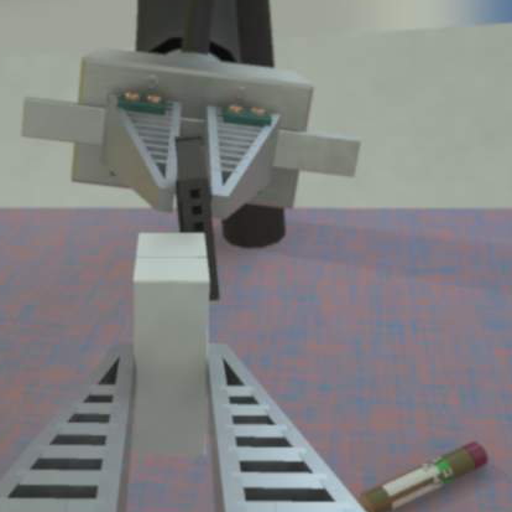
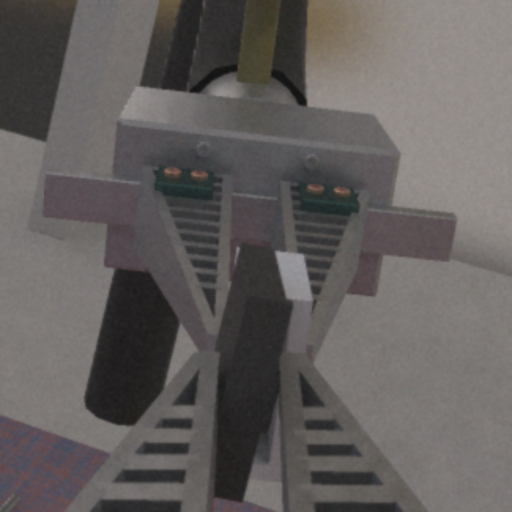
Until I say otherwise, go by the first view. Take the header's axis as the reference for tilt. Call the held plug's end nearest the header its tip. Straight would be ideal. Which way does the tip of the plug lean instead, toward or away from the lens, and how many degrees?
Away from the lens, 4°
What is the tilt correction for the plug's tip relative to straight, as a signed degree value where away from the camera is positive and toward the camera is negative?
-4°
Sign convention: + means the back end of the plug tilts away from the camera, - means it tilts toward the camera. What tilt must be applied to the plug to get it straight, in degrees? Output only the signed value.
+4
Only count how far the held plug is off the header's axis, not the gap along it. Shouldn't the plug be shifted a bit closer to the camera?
No
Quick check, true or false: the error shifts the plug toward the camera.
True
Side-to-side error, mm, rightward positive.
7.5 mm
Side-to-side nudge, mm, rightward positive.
-7.5 mm
